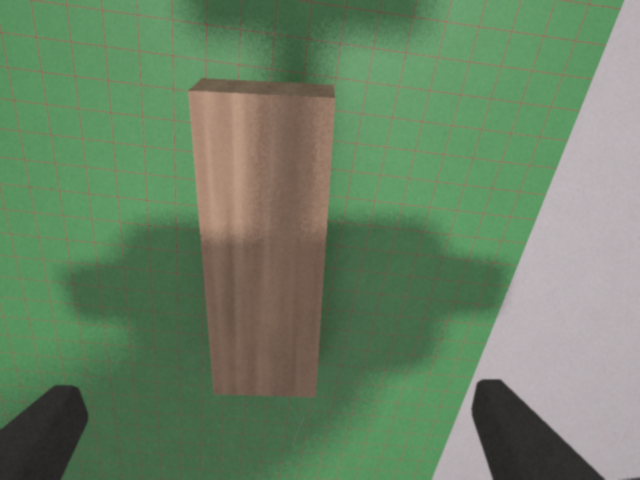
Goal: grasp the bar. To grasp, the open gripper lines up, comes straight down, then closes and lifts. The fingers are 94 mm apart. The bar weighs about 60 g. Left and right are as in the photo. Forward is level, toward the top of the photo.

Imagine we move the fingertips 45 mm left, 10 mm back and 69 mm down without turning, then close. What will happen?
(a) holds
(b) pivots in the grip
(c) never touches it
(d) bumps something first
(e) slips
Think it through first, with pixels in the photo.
Open fingertips: (47, 276) and (297, 273)
Their height above the table: 12 mm
Way in: a finger hits the bar at (309, 291).
Answer: d

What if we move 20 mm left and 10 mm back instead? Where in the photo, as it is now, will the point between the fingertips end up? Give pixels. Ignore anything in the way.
(200, 427)

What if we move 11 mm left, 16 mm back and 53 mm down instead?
(259, 312)
